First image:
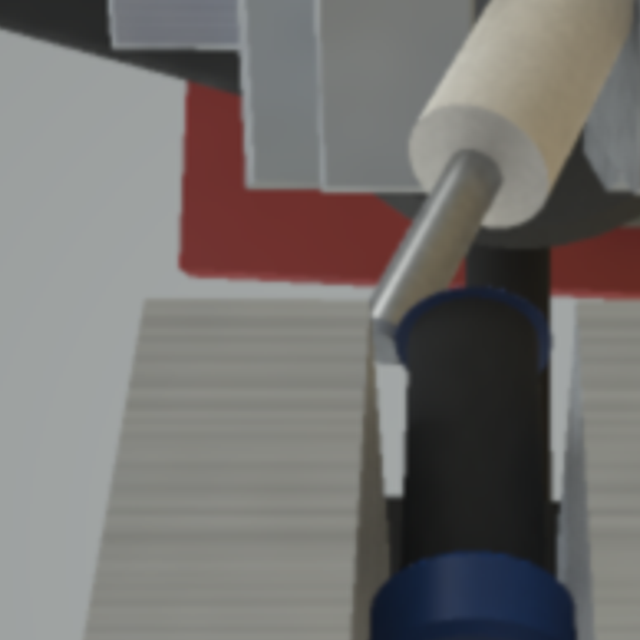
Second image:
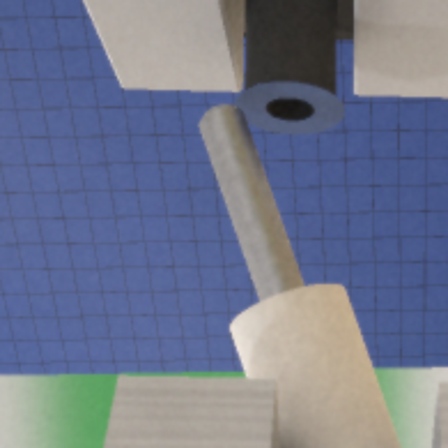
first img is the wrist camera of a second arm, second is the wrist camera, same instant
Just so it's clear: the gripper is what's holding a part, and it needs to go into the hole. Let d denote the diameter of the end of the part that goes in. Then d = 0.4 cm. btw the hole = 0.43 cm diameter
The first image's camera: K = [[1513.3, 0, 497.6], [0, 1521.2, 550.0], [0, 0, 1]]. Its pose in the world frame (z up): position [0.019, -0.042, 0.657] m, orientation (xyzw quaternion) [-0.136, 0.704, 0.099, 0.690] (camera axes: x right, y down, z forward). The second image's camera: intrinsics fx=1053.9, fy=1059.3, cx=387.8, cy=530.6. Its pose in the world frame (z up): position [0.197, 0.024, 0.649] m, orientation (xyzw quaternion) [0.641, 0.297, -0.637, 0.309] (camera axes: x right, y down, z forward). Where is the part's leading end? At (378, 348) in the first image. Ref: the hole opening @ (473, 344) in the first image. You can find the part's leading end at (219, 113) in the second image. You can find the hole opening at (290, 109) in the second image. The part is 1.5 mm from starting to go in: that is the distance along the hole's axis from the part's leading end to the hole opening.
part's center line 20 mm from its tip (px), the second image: (296, 332)
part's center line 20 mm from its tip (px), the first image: (488, 150)
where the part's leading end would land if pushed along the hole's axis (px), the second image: (219, 96)
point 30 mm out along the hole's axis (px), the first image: (474, 40)
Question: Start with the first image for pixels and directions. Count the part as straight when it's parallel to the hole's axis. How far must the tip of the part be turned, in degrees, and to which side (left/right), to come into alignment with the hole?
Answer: 20.1 degrees, right
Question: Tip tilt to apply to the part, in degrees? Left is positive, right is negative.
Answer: -20.1°
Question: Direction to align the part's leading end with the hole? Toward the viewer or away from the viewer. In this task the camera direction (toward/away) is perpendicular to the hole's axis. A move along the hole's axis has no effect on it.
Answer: toward
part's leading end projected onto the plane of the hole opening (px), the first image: (377, 365)
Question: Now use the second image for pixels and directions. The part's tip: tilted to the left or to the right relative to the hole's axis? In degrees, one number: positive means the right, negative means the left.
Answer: -20.0
